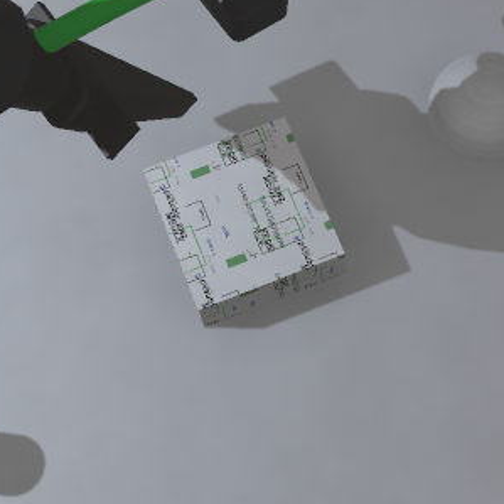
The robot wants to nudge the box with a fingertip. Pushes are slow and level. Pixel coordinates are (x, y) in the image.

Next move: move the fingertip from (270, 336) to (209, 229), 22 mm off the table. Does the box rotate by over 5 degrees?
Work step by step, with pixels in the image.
In the image, it goes mostly up.
The center of mass is at (244, 221). Projected to the push's height, it's at (243, 216).
The push's line passes left of the center of mass.
Pushing up, left of the center of mass, turns it clockwise.
Answer: Yes.
